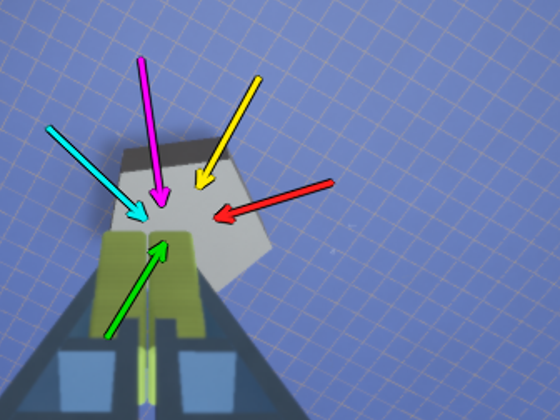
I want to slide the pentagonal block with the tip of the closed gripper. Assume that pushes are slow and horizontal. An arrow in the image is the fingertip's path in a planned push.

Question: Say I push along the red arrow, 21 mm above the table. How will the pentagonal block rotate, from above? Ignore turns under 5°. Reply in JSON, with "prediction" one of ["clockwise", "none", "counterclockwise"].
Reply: {"prediction": "none"}
